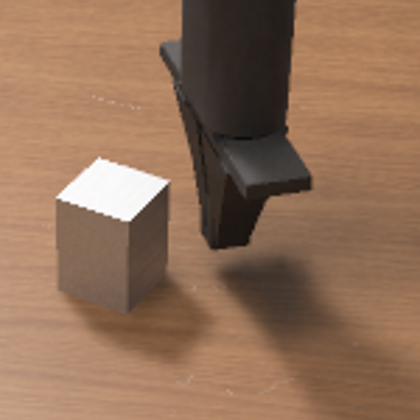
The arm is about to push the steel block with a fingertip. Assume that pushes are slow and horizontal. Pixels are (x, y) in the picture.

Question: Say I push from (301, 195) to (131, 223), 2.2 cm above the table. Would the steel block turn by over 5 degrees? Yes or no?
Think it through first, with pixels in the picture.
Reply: In the picture, it goes mostly left.
The center of mass is at (112, 236). Projected to the push's height, it's at (113, 227).
The push's line passes through the center of mass.
Pushing left, through the center of mass, slides it with almost no turn.
Answer: No
